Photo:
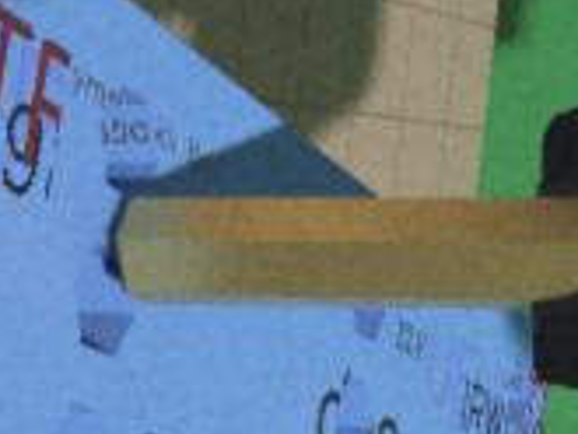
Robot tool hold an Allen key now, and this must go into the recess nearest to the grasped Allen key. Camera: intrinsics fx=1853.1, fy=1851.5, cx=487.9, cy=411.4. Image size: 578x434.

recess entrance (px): (105,299)
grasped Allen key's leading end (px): (134,251)
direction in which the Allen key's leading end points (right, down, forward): [-0.98, -0.03, 0.21]
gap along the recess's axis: 2 mm
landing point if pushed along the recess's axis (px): (114,250)
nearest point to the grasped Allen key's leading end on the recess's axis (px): (125,300)

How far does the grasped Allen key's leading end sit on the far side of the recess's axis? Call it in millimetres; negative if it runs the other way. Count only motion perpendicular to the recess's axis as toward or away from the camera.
1

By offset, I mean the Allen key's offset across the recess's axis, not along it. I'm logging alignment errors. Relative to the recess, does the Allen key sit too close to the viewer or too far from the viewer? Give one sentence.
It sits too far from the viewer.

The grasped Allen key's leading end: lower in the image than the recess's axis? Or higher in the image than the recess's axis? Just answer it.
higher

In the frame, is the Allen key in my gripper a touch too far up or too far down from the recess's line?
up

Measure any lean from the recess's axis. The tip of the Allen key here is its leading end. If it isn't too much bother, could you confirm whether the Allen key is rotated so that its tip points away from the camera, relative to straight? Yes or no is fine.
No

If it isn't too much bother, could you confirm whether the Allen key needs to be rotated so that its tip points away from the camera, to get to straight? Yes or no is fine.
Yes
